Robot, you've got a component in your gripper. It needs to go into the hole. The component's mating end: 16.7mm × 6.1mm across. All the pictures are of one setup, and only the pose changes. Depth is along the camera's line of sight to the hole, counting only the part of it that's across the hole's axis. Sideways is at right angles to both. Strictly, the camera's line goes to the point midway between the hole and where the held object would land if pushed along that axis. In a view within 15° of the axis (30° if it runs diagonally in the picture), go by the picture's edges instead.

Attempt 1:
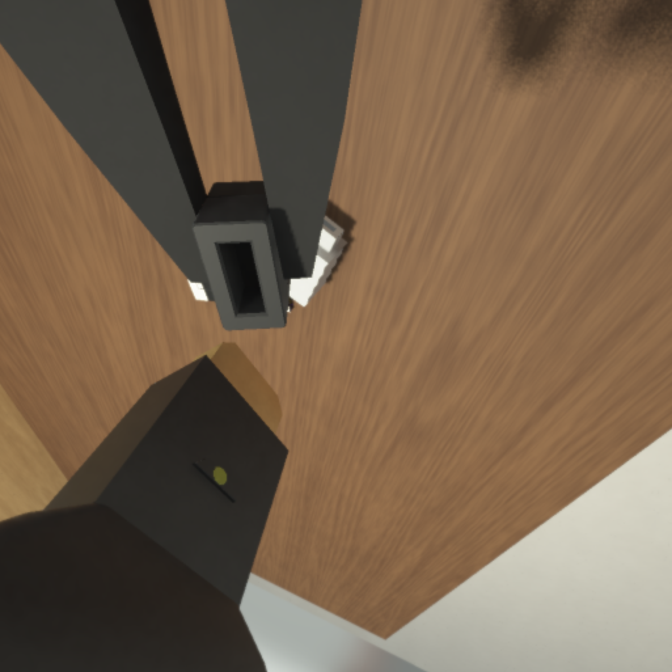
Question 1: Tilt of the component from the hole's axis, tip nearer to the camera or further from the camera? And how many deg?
6.3° further
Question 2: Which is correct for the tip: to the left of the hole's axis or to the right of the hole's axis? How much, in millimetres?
4.7 mm right
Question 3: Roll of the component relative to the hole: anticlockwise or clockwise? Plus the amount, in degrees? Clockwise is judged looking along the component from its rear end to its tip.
28.5° anticlockwise
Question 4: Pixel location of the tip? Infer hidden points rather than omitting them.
(247, 375)
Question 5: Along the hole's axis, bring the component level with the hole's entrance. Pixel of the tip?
(263, 289)
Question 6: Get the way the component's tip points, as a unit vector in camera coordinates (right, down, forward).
[0.06, -0.62, 0.79]

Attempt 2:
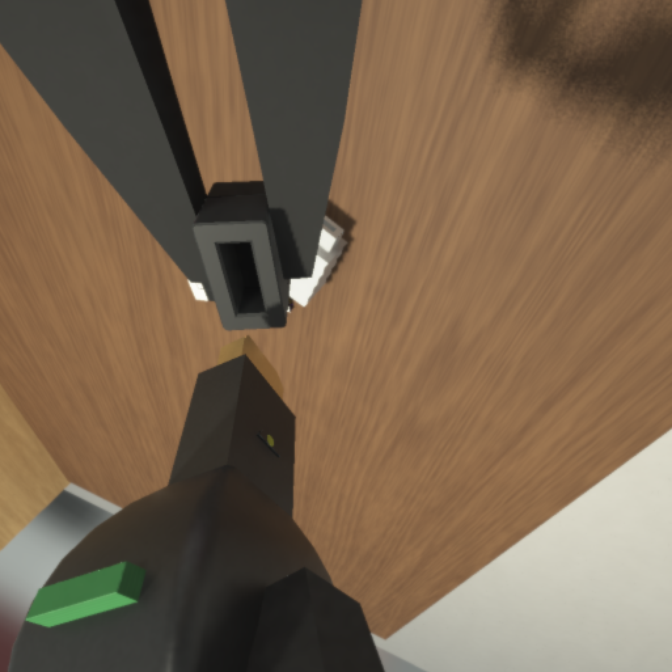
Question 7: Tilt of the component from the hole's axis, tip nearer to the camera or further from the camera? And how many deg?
0.8° further
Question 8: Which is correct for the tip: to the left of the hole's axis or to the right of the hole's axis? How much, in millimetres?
6.1 mm right
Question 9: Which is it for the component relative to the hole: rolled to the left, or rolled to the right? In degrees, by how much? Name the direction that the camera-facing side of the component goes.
21.5° left
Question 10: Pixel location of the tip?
(255, 357)
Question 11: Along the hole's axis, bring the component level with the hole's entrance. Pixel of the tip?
(259, 336)
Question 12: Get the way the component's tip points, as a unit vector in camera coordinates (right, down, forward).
[-0.10, -0.73, 0.68]

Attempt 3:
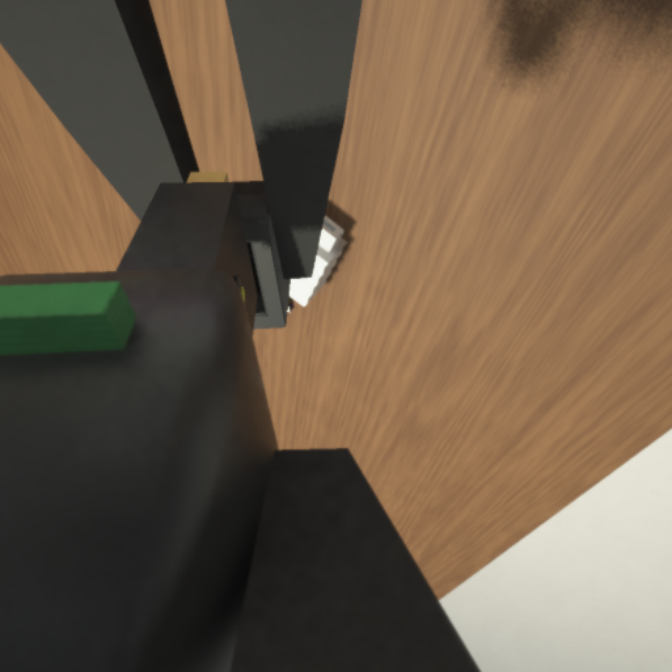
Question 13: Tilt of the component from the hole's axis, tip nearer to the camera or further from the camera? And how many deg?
1.7° nearer
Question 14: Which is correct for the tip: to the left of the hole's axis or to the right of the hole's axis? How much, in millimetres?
7.9 mm left
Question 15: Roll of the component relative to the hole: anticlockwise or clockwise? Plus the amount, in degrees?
1.8° clockwise
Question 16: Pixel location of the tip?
(223, 210)
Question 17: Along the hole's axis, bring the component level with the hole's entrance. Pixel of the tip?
(225, 204)
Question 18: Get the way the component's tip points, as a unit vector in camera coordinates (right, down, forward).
[-0.11, -0.77, 0.63]

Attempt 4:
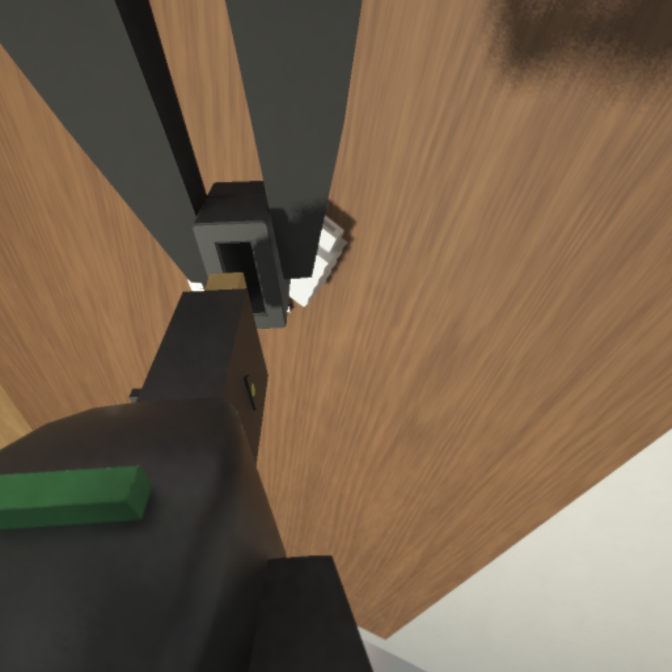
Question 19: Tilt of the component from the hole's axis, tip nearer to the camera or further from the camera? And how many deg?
0.0°
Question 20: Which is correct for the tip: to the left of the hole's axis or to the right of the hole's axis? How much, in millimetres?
0.0 mm
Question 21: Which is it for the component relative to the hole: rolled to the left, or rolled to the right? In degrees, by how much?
0.0°
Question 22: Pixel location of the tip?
(238, 300)
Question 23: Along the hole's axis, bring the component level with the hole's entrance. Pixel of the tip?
(243, 281)
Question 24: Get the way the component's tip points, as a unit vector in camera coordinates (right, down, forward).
[-0.07, -0.74, 0.67]

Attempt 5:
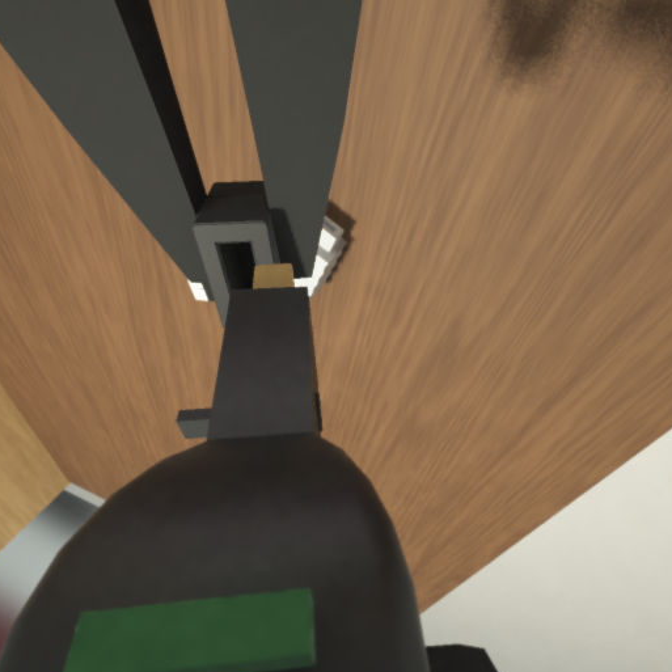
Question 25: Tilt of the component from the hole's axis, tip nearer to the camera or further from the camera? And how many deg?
2.2° nearer
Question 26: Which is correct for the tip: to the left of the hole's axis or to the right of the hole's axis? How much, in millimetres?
7.8 mm right
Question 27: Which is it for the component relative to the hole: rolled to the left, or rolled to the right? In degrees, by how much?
1.3° right
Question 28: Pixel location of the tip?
(281, 295)
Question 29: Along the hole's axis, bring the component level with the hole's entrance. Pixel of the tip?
(287, 248)
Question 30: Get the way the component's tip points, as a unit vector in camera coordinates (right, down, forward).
[-0.11, -0.77, 0.63]
